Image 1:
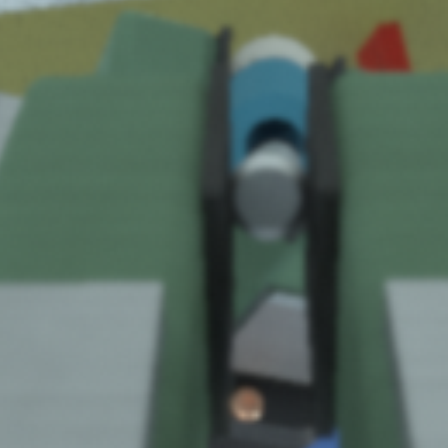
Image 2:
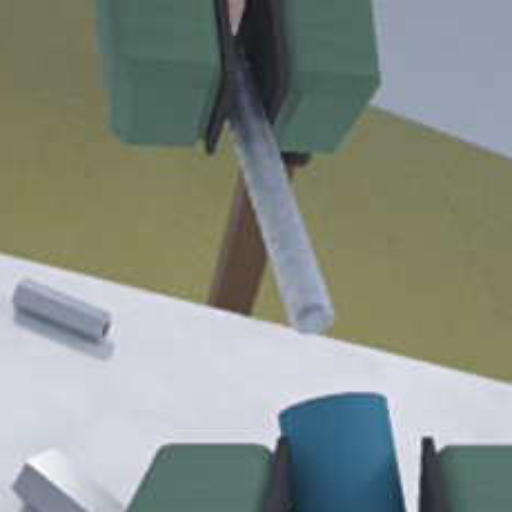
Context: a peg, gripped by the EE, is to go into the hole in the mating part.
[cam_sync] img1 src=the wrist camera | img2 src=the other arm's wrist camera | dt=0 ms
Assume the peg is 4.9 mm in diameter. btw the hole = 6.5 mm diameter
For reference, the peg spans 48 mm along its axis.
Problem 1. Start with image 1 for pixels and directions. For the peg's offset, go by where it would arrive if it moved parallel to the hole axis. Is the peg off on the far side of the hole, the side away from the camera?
No

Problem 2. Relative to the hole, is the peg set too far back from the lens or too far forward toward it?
Too far forward toward the lens, 1.3 mm.

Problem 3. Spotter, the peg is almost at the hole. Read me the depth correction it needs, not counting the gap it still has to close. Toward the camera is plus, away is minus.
-1.3 mm

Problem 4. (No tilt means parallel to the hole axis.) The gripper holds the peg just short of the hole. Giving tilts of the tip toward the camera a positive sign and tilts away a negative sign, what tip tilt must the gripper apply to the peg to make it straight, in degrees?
+19°
